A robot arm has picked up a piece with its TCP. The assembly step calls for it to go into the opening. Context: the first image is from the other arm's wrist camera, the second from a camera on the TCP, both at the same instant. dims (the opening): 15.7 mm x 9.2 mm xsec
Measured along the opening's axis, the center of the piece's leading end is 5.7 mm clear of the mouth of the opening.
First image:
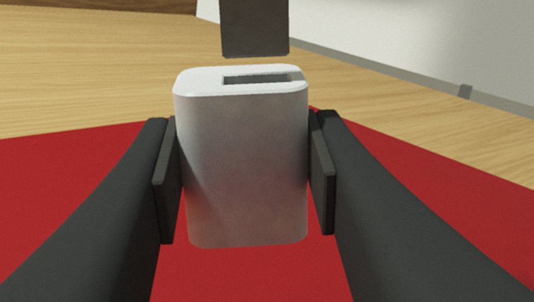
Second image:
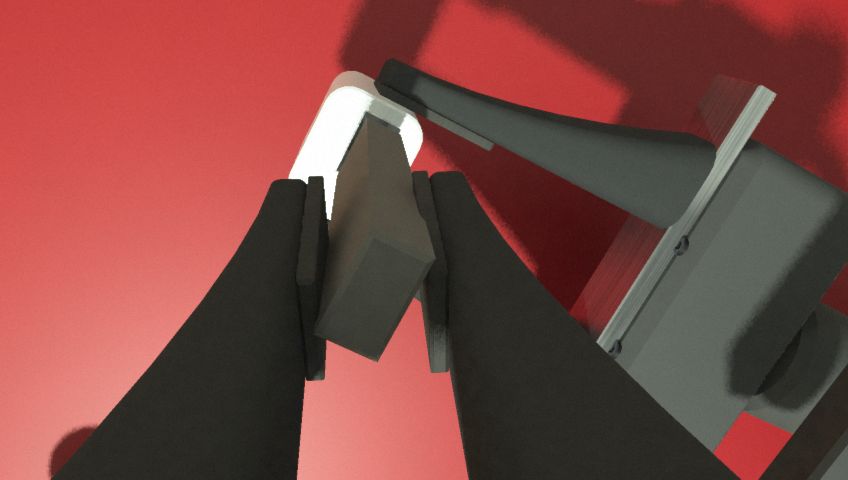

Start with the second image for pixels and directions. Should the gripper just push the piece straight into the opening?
Yes. It's lined up and straight, so guide it straight in.
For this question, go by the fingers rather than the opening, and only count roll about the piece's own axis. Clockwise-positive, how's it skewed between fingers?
+30°
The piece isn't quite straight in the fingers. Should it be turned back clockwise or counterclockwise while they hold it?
It should be turned back counterclockwise, 30 degrees.
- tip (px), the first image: (255,54)
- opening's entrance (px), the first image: (256,78)
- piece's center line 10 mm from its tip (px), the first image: (253,10)
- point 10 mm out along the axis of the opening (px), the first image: (254,35)
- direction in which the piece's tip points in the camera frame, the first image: [0.03, 0.92, 0.40]
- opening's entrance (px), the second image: (368,150)
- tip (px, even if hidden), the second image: (368,155)
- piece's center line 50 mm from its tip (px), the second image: (370,212)
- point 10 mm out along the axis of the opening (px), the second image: (368,158)
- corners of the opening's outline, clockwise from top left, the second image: (366,111), (401,129), (370,188), (336,170)
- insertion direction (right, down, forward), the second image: [-0.07, -0.30, 0.95]
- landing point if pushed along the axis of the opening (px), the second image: (368,150)
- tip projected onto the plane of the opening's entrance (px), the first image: (256,78)
